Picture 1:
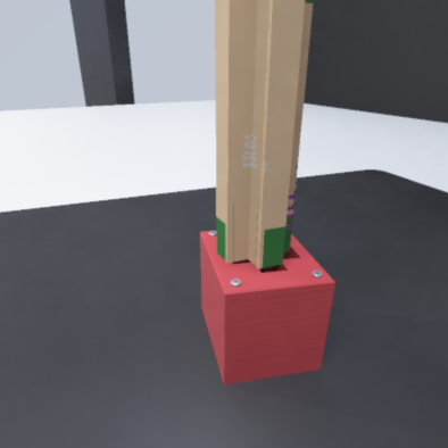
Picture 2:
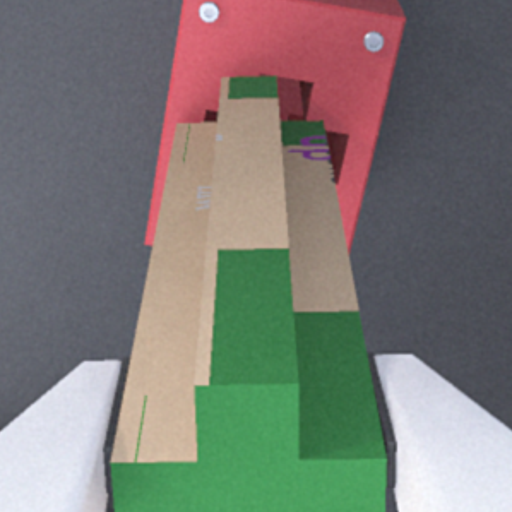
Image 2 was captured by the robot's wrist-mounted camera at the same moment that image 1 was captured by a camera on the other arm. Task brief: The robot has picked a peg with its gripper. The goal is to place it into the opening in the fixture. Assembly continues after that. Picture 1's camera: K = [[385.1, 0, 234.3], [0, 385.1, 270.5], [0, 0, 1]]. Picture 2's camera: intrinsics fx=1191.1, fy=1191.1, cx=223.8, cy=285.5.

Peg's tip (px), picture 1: (253, 251)
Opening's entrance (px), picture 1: (263, 255)
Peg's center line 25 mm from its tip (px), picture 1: (255, 196)
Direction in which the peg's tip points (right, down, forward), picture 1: [-0.02, 0.88, 0.47]
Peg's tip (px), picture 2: (250, 147)
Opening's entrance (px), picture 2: (272, 147)
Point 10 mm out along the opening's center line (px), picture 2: (273, 163)
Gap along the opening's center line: 2 mm
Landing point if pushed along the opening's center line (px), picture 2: (250, 144)
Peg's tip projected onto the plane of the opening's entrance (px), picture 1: (253, 256)
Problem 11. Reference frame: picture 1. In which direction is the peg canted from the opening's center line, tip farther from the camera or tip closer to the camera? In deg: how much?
1 degree closer
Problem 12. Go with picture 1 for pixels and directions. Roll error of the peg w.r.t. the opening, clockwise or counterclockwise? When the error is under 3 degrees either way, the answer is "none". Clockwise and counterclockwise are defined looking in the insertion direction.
Counterclockwise
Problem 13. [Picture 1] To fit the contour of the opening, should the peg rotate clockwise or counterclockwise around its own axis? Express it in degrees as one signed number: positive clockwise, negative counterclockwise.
12
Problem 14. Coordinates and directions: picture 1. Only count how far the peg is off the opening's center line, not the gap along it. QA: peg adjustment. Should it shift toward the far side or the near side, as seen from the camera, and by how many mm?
Far side, 2 mm
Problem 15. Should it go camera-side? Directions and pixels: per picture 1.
No.
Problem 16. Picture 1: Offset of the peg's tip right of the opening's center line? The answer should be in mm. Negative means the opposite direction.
-5
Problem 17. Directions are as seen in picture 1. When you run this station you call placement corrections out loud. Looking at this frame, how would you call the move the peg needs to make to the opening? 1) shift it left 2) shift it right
2
